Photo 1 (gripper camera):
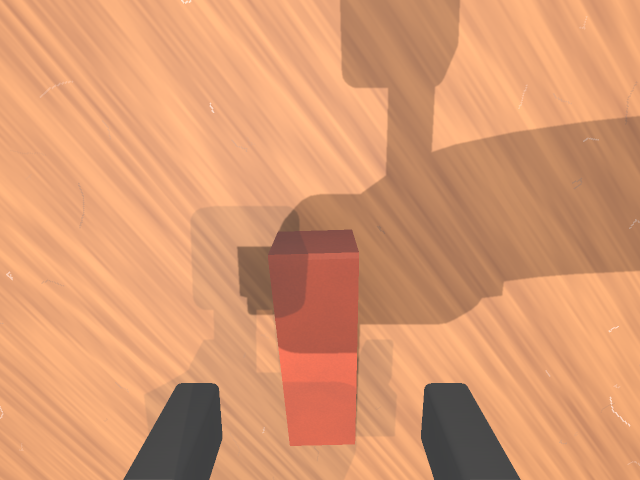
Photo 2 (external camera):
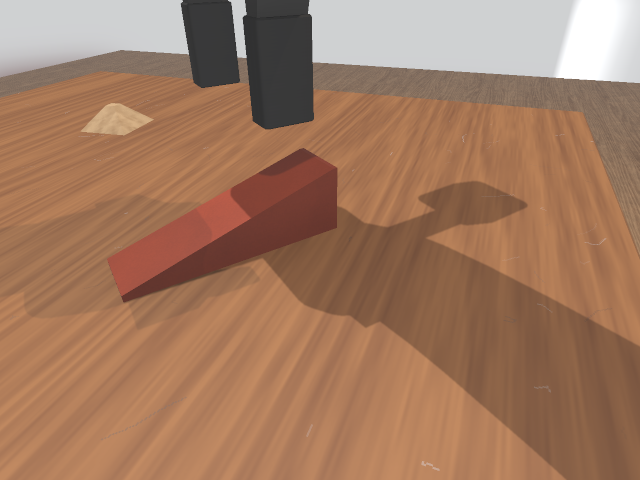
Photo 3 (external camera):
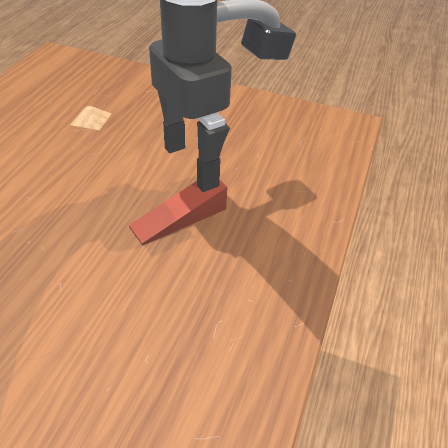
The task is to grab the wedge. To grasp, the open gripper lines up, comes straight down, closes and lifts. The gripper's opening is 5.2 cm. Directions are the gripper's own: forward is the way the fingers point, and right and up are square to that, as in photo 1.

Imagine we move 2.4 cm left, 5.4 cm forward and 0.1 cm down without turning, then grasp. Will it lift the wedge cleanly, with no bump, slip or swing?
No

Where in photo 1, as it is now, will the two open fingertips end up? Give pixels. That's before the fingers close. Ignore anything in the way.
[192, 321] and [326, 321]
